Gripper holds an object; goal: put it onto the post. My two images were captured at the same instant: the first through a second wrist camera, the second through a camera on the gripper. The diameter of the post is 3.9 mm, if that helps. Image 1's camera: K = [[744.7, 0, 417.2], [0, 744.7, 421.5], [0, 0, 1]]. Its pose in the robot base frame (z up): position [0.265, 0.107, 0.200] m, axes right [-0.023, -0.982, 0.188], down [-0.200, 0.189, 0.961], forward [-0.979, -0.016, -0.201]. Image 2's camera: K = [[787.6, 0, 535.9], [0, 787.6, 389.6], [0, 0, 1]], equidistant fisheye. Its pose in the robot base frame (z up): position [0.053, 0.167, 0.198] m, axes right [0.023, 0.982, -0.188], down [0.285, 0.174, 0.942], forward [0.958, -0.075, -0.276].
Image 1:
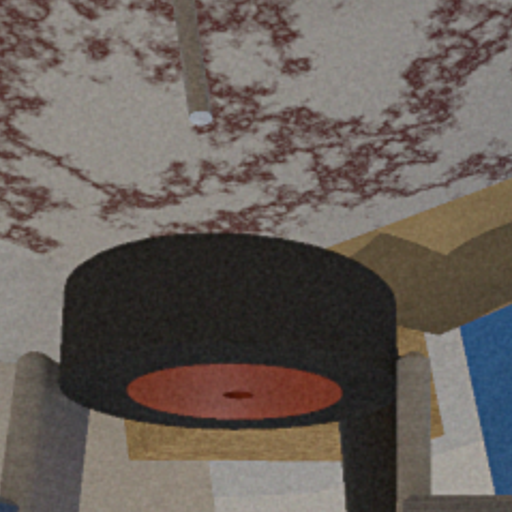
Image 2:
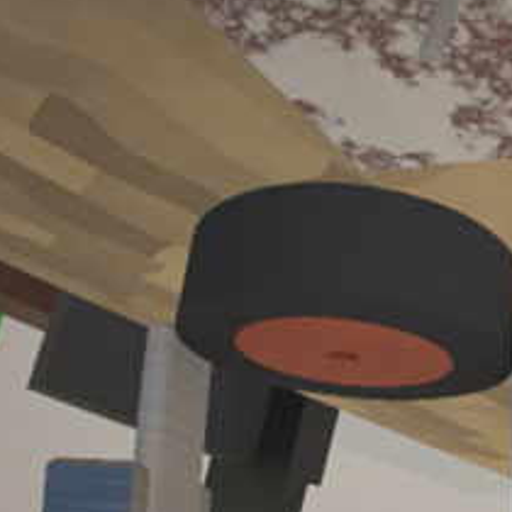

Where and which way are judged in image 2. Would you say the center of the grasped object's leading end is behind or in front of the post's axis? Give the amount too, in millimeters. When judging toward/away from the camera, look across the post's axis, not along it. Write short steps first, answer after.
Image 2: leading end at (355, 262), post at (428, 55)
Image 1: leading end at (238, 304), post at (200, 118)
Let g be the gap along the axis, d the offset away from image 2's camera, and s the offset to the right in image 2
s ≈ -0.9 mm
In image 2 it looks 31.9 mm out along the axis: 0.79 g + 0.61 d = 31.9
In image 1 it looks 26.8 mm out along the axis: 0.82 g - 0.57 d - 0.08 s = 26.8
Solving: g = 36.3 mm, d = 5.3 mm
=> Behind, 5.3 mm
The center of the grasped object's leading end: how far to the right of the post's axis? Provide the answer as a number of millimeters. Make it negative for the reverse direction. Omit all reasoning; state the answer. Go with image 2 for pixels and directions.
-0.9
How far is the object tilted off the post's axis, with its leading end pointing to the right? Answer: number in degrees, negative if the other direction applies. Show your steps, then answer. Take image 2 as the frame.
Leading end at (355, 262)
10 mm back along its center line: (347, 325)
If it were straight, that would be at (337, 324)
The difference has a component of 9.5 px to the right
At about 6.89 px/mm, that's 9.5 / 6.89 = 1.4 mm
Its back end leans asin(1.4 / 10) = 8° that way, so its leading end points to the left
=> -8
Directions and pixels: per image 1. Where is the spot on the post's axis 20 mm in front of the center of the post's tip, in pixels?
(216, 224)
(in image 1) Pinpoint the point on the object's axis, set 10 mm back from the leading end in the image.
(238, 365)
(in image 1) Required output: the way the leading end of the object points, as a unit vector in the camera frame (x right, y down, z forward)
[-0.05, -0.97, 0.22]
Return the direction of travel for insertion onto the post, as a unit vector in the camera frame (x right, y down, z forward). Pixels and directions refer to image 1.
[-0.19, -0.96, 0.20]
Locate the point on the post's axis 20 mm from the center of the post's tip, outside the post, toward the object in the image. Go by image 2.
(395, 155)
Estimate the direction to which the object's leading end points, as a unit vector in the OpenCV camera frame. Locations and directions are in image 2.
[0.05, -0.96, 0.27]
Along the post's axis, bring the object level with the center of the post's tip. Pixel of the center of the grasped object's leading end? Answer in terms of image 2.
(417, 71)
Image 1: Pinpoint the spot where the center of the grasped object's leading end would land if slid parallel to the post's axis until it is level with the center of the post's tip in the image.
(207, 99)
